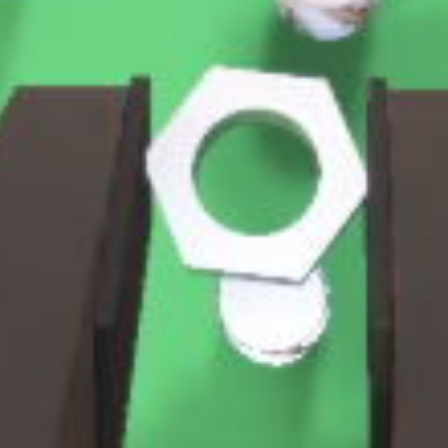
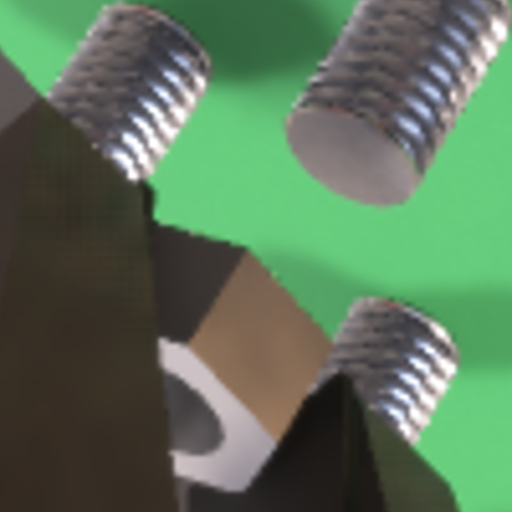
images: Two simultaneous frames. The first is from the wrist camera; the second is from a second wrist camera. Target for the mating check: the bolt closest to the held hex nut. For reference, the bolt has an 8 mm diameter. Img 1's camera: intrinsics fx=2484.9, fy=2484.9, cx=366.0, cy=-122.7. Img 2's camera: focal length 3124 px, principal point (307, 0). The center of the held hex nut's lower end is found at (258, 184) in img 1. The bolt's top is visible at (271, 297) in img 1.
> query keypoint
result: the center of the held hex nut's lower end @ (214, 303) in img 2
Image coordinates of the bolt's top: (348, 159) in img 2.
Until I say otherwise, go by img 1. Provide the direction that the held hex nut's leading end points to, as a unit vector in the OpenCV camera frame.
[-0.02, 0.24, 0.97]

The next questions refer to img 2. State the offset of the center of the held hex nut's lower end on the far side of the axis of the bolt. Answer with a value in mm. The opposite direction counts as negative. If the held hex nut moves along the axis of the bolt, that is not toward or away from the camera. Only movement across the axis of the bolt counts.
7

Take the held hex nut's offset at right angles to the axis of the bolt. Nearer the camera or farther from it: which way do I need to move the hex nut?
Nearer the camera.

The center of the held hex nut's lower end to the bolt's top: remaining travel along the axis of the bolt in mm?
8 mm

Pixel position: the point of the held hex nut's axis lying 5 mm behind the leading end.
(169, 376)

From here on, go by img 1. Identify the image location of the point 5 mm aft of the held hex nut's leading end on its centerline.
(257, 175)

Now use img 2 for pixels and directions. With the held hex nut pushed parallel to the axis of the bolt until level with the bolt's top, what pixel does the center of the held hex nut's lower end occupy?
(282, 194)

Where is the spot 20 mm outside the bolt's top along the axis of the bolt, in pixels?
(166, 460)

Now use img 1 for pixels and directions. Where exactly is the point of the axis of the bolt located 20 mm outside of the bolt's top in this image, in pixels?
(265, 272)

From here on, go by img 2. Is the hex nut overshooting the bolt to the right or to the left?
left

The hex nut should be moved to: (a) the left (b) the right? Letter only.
b

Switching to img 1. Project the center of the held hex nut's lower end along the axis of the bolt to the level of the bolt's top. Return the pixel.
(261, 197)

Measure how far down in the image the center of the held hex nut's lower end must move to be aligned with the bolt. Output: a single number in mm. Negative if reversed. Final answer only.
7
